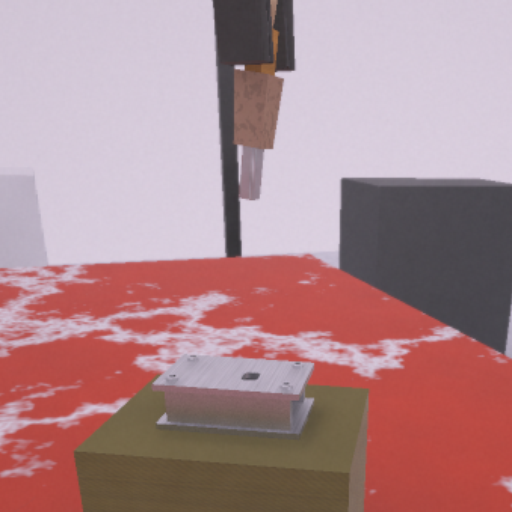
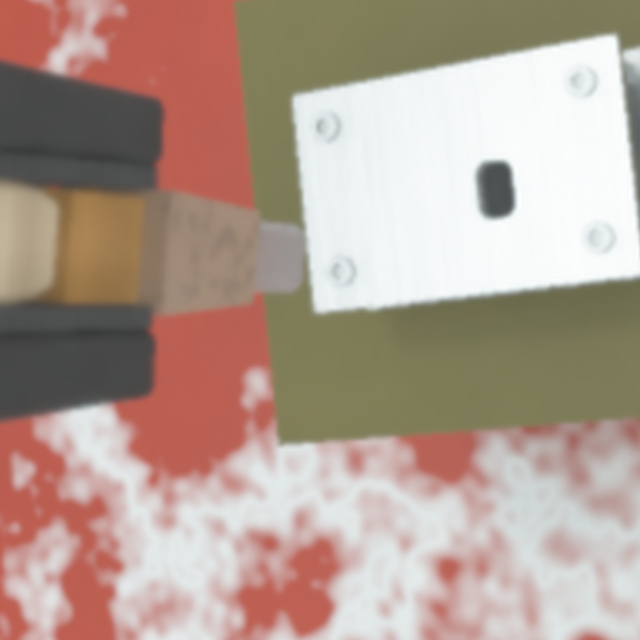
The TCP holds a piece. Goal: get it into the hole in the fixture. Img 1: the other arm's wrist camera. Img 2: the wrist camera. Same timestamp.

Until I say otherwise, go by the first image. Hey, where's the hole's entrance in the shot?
[250, 375]

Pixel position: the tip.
[249, 198]

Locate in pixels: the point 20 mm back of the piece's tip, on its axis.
[255, 130]

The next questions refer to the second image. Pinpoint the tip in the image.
[284, 258]

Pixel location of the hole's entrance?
[494, 189]

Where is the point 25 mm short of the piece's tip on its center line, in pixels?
[171, 251]

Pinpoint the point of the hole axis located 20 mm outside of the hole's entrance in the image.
[428, 185]

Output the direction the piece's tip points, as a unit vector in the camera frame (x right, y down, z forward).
[0.39, 0.03, 0.92]

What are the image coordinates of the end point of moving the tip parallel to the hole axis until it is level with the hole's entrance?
[529, 254]

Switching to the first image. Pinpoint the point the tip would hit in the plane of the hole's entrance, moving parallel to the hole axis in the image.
[255, 386]

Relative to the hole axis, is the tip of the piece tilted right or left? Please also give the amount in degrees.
7° left

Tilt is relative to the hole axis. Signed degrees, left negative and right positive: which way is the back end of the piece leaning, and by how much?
+7°

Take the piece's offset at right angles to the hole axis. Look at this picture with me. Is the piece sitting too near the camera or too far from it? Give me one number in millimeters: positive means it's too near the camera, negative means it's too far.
+10.5 mm

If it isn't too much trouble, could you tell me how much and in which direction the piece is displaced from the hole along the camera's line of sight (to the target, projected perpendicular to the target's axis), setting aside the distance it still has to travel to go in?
10.5 mm toward the camera

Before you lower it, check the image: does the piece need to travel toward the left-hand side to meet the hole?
Yes

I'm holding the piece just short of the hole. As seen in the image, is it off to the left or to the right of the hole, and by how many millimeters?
To the right, 1.5 mm

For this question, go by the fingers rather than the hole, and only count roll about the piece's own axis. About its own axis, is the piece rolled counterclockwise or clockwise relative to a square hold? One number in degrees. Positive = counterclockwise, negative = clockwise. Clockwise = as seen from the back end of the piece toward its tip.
-2

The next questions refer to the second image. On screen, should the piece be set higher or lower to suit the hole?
higher

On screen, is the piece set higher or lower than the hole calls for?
lower
